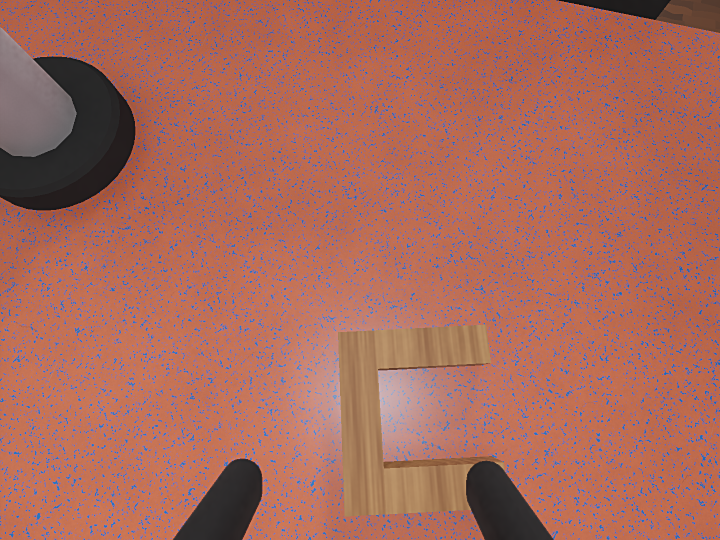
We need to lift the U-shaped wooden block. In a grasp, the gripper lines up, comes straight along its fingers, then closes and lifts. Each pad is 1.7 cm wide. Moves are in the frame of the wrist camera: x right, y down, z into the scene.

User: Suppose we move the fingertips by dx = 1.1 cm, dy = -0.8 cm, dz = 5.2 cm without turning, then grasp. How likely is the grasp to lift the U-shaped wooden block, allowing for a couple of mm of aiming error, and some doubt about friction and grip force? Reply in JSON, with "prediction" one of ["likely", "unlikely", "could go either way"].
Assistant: {"prediction": "unlikely"}
